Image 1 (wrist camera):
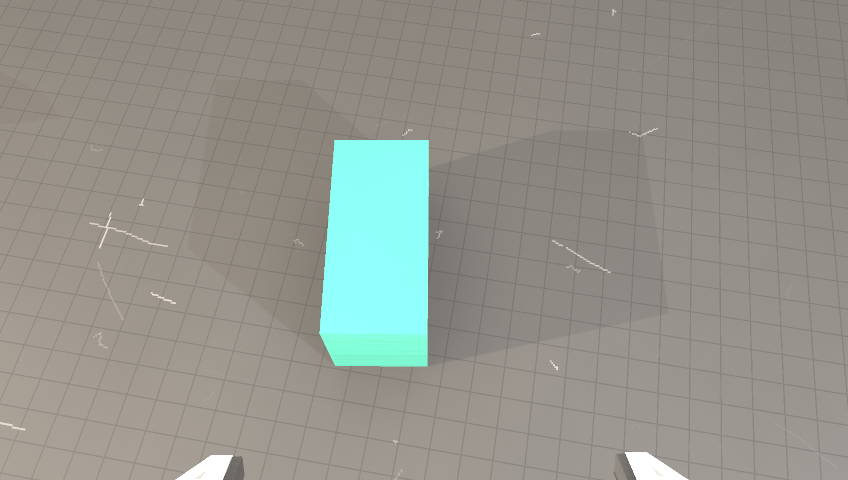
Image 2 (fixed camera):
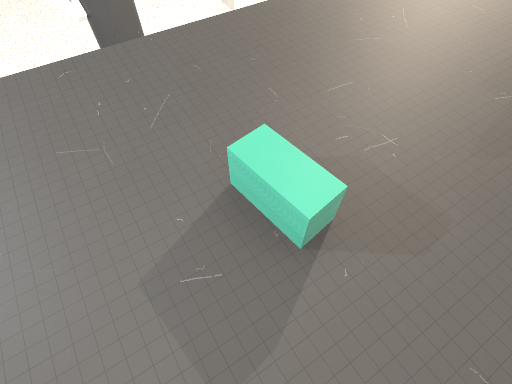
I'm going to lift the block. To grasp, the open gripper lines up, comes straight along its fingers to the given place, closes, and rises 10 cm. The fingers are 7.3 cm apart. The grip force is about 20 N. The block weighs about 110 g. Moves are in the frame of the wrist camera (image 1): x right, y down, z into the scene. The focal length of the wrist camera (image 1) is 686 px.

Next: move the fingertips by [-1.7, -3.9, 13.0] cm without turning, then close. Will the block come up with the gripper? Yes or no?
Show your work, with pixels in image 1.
Open fingertips: [289, 254] and [477, 252]
Their height above the table: 2.1 cm
Way in: clear.
The fingers overlap it by 3.2 cm from their tips.
Width at the pads: 3.5 cm
Once gripped, the pads press on it head-on.
Weight: about 110 g
Center of mass: [381, 254]
The pads can hold that.
Answer: Yes
